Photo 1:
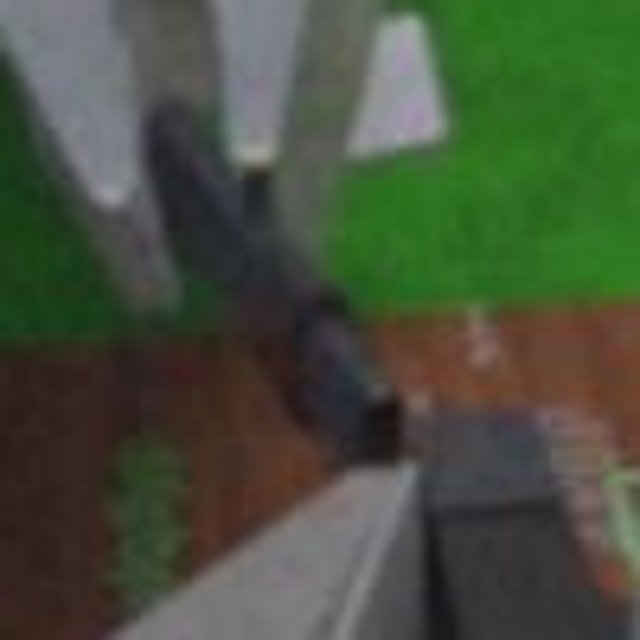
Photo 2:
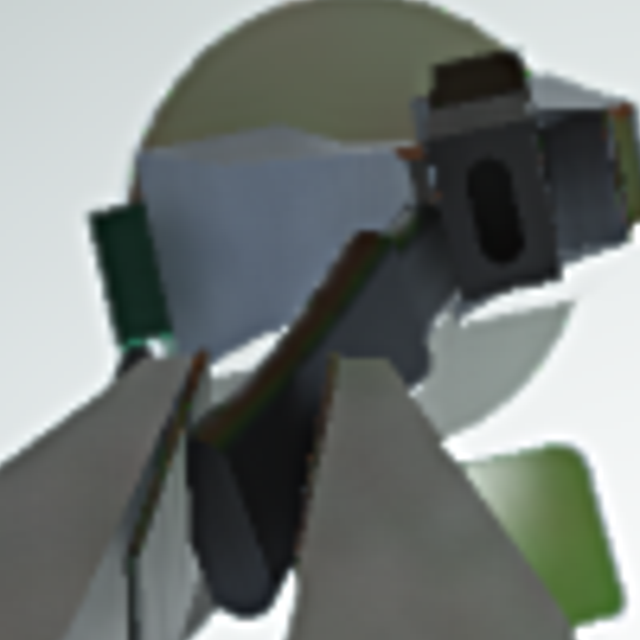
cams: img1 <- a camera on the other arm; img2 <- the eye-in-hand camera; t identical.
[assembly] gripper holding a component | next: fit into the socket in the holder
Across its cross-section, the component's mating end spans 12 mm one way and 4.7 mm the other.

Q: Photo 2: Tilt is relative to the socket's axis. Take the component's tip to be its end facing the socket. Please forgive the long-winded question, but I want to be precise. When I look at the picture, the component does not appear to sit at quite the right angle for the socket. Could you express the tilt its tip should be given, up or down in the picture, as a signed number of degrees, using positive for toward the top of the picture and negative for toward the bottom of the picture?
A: -8.2°
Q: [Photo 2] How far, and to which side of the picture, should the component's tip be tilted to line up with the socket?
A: 15.6° to the left
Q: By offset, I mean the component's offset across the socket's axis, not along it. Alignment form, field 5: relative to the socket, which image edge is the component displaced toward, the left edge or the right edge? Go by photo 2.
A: Left edge
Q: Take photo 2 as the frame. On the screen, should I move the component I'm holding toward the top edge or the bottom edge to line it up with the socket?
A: top
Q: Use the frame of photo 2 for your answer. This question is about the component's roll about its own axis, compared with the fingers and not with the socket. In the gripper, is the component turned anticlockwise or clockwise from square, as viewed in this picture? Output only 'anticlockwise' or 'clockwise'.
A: anticlockwise
